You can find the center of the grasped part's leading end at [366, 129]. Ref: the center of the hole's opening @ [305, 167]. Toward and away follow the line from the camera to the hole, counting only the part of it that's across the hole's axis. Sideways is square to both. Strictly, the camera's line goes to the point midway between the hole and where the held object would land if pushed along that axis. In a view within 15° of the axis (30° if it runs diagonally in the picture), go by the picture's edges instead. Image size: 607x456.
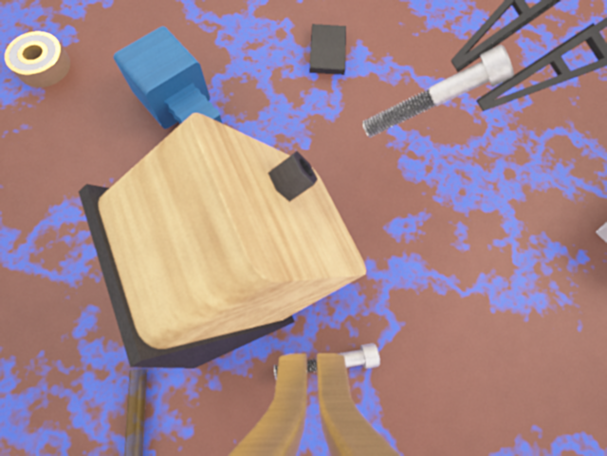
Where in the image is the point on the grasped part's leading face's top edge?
[362, 121]
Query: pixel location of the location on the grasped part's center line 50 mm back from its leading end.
[489, 69]
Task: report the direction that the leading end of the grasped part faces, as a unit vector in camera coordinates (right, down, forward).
[-0.82, 0.32, 0.47]
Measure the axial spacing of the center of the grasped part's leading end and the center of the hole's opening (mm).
26 mm
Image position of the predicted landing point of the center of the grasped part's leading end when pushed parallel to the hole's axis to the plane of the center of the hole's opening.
[317, 164]
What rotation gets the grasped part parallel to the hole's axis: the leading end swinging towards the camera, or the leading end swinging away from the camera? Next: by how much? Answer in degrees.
Towards, 8 degrees
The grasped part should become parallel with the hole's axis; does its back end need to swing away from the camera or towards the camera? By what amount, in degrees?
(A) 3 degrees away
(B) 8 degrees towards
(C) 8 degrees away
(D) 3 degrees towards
C
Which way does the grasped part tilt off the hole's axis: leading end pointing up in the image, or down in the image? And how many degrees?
Up, 9 degrees
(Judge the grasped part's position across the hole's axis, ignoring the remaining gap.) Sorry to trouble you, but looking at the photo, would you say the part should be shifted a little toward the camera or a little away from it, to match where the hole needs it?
toward
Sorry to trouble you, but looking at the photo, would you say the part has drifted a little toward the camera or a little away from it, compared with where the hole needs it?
away
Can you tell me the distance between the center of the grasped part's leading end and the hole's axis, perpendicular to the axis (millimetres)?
18 mm
